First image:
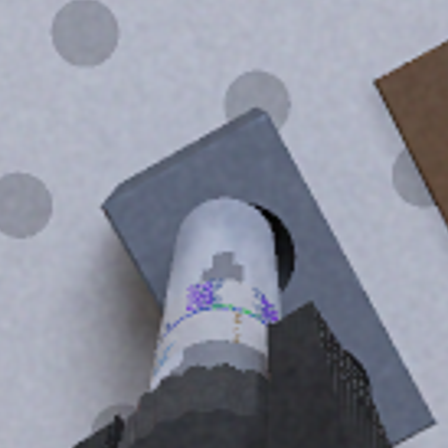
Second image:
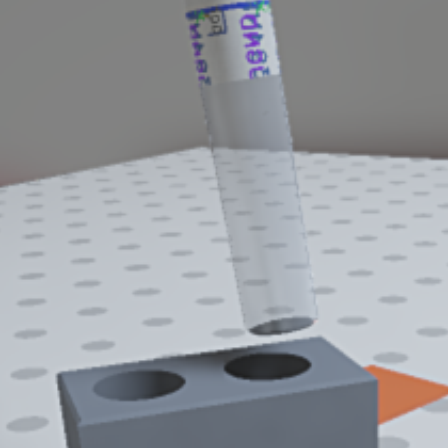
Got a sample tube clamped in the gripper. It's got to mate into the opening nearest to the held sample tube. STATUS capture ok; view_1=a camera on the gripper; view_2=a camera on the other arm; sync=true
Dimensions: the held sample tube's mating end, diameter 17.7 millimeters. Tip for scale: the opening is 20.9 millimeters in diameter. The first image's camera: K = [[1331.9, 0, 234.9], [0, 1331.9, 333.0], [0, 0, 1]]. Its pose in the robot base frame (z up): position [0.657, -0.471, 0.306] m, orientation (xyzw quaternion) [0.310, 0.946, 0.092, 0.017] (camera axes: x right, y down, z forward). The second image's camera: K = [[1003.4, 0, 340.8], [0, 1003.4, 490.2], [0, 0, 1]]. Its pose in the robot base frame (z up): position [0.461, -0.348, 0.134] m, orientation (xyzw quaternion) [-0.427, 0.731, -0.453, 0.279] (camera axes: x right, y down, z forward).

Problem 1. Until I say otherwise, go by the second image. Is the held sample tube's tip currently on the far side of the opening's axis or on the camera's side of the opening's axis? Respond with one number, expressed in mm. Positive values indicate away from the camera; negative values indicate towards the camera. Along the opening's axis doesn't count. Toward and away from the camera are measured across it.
2
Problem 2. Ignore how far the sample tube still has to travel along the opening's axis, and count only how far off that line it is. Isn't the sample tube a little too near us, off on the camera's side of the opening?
No
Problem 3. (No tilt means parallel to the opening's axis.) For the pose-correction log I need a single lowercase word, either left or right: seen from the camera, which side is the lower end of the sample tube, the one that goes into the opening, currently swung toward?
right
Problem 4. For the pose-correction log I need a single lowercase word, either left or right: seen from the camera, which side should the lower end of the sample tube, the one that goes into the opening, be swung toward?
left
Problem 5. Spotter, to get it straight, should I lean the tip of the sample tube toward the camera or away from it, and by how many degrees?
Away from the camera, 3.1°
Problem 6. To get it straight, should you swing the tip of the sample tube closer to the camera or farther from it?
farther
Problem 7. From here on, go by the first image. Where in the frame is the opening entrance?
(240, 257)
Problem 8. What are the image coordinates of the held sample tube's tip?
(225, 244)
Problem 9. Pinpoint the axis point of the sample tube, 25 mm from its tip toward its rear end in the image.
(223, 282)
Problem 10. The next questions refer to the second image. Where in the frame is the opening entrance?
(267, 366)
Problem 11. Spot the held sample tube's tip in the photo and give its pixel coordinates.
(282, 326)
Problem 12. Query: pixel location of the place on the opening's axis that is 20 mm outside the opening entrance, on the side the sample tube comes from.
(262, 282)
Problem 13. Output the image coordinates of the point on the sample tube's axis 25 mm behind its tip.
(263, 218)
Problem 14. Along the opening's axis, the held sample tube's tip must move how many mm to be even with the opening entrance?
9 mm
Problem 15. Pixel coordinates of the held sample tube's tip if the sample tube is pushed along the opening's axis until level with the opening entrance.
(284, 362)
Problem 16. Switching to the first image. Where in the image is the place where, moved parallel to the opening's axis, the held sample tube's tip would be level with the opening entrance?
(224, 239)
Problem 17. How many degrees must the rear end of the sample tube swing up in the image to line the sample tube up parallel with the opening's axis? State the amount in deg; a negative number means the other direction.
7.4
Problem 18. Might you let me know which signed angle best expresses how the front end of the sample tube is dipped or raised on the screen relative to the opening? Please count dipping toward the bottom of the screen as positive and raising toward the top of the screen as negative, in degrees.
-7.4°
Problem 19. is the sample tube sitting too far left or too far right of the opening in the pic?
too far left
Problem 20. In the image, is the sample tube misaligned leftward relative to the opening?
Yes
